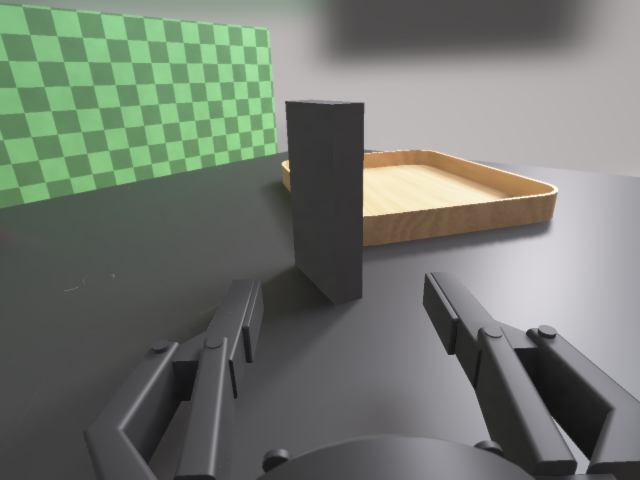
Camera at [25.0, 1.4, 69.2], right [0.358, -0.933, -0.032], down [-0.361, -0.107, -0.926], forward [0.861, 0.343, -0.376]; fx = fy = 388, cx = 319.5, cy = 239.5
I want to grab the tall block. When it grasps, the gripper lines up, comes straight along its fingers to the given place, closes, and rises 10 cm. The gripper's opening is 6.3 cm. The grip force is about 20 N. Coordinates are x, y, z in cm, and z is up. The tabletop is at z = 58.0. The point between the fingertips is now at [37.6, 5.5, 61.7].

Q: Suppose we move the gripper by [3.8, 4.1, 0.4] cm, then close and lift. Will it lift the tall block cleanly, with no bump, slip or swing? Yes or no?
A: No

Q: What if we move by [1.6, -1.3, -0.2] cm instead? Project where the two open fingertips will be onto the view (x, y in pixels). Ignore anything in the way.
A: [308, 285] and [458, 280]

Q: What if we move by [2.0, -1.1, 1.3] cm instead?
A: [306, 248] and [458, 242]

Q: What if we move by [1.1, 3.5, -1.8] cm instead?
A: [210, 304] and [346, 299]

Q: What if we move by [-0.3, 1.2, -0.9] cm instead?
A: [234, 312] and [390, 307]
